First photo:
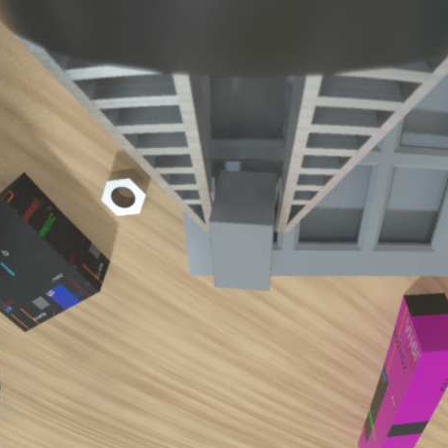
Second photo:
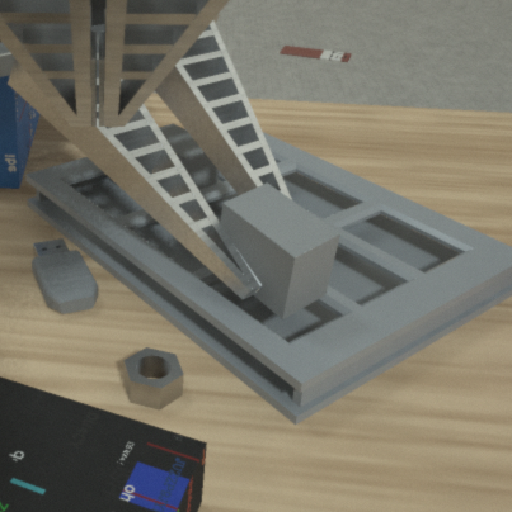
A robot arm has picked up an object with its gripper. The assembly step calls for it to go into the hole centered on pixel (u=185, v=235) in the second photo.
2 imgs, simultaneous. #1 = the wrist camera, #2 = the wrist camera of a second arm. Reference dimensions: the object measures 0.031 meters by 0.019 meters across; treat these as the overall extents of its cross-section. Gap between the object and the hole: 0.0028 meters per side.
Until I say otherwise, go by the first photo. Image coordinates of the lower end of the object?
[248, 206]
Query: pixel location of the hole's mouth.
[247, 91]
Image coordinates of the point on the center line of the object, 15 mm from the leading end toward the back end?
[244, 235]
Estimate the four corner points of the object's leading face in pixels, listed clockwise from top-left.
[220, 169], [277, 173], [273, 238], [223, 235]
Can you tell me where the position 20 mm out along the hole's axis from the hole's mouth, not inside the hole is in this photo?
[247, 113]
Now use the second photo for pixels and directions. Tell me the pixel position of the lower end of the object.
[269, 278]
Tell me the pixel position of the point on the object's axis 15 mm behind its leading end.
[275, 244]
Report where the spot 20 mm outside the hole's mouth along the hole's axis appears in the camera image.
[187, 187]
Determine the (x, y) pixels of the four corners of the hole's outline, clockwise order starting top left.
[128, 224], [179, 206], [244, 247], [191, 268]
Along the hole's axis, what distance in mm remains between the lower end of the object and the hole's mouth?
4 mm
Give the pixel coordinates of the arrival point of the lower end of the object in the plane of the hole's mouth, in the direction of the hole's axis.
[267, 289]
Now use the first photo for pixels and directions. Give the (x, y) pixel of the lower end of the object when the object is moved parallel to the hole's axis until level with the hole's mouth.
[248, 200]
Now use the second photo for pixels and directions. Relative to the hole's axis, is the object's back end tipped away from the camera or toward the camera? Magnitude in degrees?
toward, 9°
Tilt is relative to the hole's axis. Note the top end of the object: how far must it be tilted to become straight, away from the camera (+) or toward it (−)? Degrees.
9°
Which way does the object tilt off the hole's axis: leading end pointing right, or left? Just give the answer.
left
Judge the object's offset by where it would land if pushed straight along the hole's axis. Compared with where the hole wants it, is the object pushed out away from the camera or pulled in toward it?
Pulled in
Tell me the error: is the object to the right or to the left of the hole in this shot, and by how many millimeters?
To the right, 30 millimeters
